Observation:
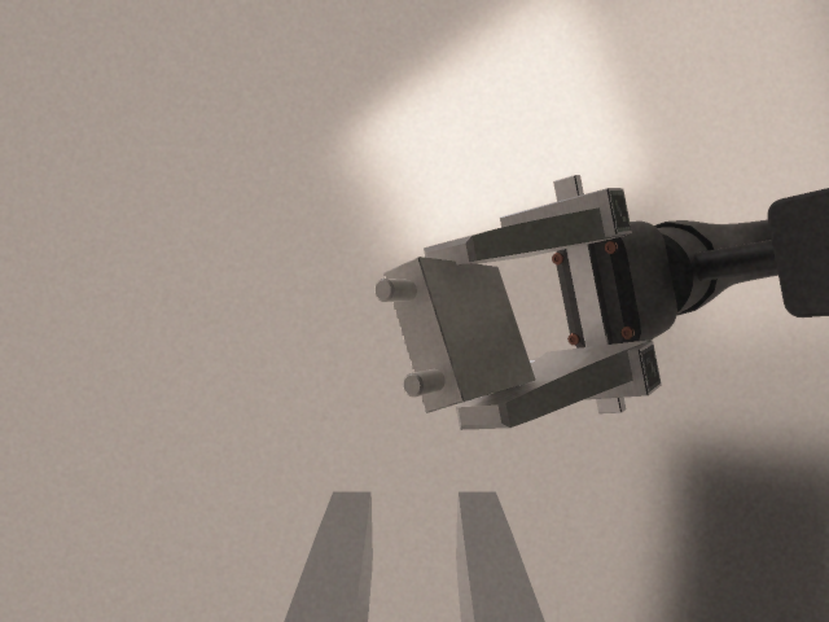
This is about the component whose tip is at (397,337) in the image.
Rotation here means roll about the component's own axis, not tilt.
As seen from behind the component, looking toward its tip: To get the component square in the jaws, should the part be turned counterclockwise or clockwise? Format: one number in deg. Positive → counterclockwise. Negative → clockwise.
10.1
